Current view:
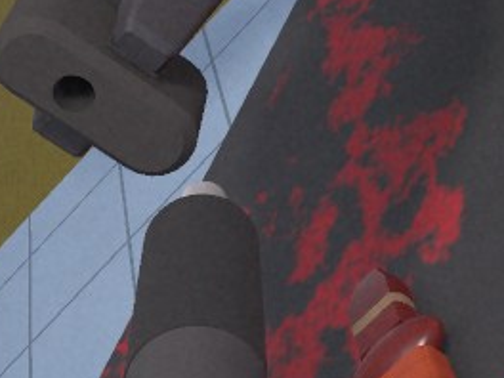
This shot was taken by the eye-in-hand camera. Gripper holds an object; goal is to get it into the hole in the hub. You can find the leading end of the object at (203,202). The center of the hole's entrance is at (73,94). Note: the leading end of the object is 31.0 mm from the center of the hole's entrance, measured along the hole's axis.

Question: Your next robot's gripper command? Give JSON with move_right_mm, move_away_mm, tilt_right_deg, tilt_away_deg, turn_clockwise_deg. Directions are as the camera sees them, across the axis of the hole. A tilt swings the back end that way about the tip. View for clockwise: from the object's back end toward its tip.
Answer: {"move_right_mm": -21.2, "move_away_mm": 8.2, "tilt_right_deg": -2, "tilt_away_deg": 13, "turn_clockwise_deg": 0}

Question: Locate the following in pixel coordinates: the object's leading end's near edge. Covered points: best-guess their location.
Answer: (210,181)

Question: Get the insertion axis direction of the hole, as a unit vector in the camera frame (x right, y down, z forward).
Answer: [0.00, -0.44, 0.90]

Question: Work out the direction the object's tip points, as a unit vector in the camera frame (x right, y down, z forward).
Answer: [-0.10, -0.25, 0.96]

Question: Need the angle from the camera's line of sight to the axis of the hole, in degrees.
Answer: 31°

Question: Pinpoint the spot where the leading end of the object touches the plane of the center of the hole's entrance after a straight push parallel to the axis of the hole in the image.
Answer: (226,88)
